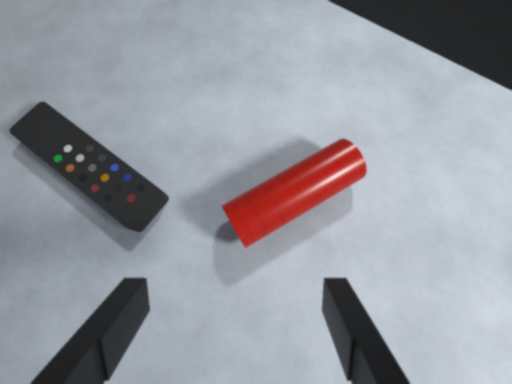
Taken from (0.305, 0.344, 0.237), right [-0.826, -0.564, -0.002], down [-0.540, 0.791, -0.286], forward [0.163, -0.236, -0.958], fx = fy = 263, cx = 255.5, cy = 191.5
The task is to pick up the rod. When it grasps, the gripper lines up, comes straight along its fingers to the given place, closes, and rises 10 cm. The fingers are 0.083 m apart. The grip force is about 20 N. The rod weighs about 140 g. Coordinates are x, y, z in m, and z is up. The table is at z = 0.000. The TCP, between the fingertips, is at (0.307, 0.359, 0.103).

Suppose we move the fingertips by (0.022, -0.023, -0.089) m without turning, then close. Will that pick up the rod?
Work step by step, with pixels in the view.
Open fingertips: (188, 244) and (288, 244)
Their height above the table: 0.014 m
Way in: clear.
The fingers overlap it by 0.016 m from their tips.
They only catch its edge, so the first finger pushes it aside.
Answer: No.

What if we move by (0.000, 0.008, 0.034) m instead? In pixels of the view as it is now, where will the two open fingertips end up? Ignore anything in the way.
(96, 321) and (334, 321)

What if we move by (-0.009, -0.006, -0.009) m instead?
(177, 292) and (340, 292)
